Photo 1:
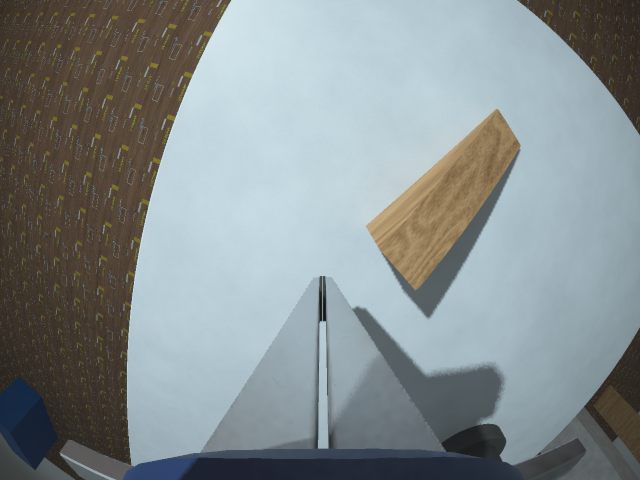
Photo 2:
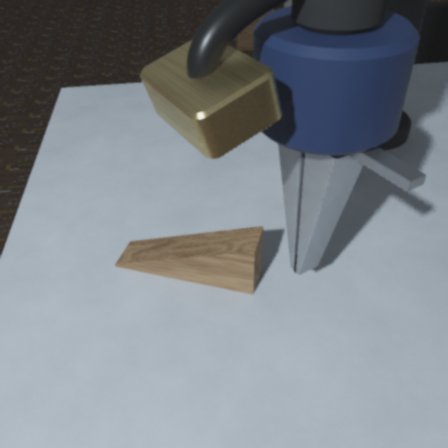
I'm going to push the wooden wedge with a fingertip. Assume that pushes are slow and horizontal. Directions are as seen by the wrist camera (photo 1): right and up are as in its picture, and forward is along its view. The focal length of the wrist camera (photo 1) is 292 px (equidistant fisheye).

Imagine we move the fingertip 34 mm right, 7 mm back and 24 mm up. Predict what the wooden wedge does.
It slides along with almost no turn.

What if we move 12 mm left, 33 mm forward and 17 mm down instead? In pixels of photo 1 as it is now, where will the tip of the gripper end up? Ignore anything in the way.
[302, 308]

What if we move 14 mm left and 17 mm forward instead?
[297, 285]

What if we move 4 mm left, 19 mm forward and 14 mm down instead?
[315, 309]

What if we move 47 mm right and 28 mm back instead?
[433, 299]
